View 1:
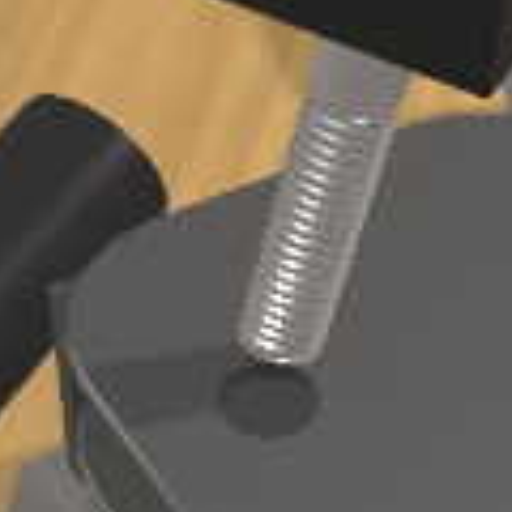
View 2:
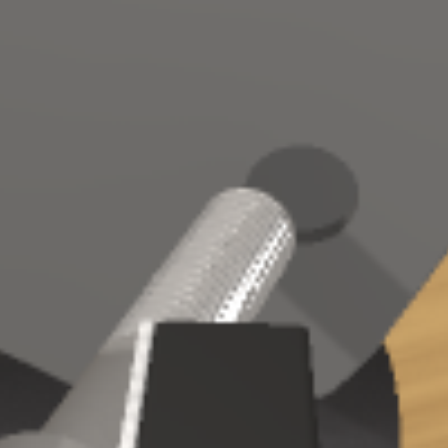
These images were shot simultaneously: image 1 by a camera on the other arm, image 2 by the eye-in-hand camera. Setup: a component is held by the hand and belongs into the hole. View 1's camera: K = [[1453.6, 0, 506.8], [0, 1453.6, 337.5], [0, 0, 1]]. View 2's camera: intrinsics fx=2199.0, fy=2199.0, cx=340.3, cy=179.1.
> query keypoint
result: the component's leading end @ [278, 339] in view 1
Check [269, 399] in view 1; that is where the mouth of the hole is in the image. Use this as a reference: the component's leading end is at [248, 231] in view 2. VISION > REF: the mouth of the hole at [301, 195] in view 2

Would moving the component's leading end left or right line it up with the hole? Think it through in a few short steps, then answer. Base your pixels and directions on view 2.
Tip at [248, 231], hole at [301, 195]
Gap along the axis ≈ 3.5 mm
Pushed straight in, it lands at [251, 208]
Its miss has a component of 49.1 px left
Scale that way ≈ 12.52 px/mm
Offset = 49.1 / 12.52 = 3.9 mm
=> Right
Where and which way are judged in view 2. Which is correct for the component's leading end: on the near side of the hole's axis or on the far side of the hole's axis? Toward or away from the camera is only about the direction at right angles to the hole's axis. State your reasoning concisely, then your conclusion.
View 2: tip at [248, 231], hole at [301, 195]
View 1: tip at [278, 339], hole at [269, 399]
Let g be the gap along the axis, d the offset away from view 2's camera, and s the offset to the right in view 2
s ≈ -3.9 mm
In view 2 it looks 3.1 mm out along the axis: 0.51 g + 0.86 d + 0.02 s = 3.1
In view 1 it looks 0.6 mm across the axis (right is positive): -0.87 d - 0.5 s = 0.6
Solving: g = 3.6 mm, d = 1.6 mm
=> Far side
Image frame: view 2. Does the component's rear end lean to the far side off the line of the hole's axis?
No
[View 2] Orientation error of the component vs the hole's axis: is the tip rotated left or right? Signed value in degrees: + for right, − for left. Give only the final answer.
14
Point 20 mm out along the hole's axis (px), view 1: [277, 238]
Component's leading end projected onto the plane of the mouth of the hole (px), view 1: [277, 365]
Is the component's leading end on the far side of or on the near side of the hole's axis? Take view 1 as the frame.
Far side
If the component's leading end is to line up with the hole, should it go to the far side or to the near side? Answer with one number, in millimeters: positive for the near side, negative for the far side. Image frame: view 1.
4.2
